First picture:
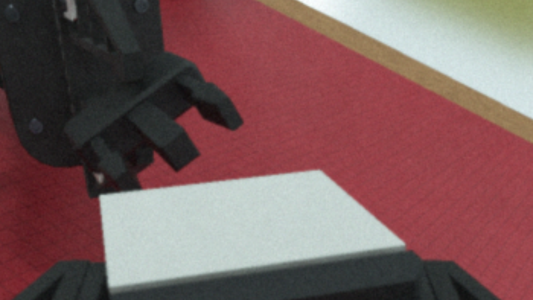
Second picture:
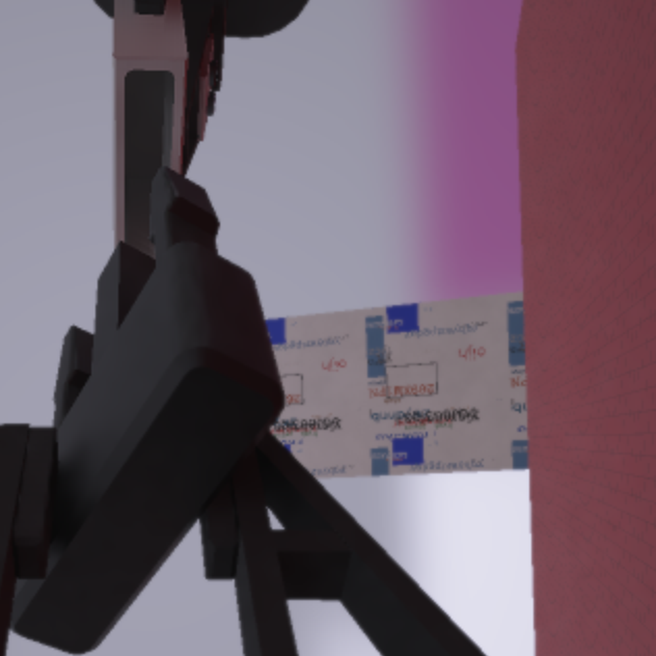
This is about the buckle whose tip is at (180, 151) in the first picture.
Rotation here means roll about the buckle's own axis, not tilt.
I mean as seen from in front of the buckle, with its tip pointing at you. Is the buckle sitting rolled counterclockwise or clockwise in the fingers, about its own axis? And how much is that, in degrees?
28 degrees counterclockwise

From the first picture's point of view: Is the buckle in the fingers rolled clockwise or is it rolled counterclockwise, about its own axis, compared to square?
Counterclockwise
